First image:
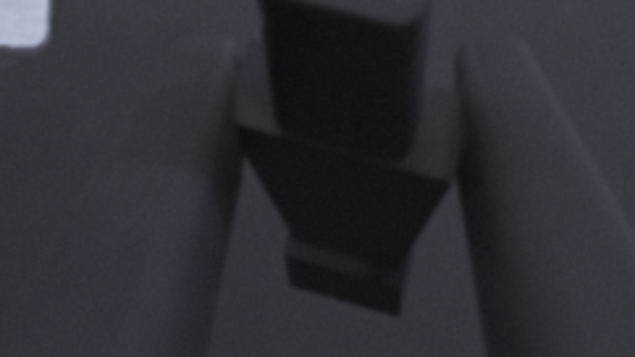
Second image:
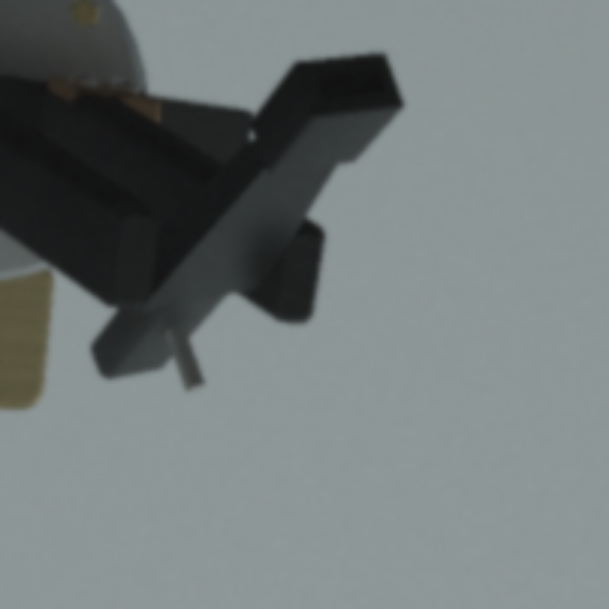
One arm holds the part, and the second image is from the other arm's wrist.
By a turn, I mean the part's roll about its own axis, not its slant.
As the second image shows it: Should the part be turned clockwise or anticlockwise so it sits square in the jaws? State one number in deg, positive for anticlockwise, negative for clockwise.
-15
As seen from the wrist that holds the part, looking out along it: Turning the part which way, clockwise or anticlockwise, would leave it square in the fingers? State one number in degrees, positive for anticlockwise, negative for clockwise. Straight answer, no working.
+15
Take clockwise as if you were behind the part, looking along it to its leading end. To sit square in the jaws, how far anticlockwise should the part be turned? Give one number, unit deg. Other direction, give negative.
+15
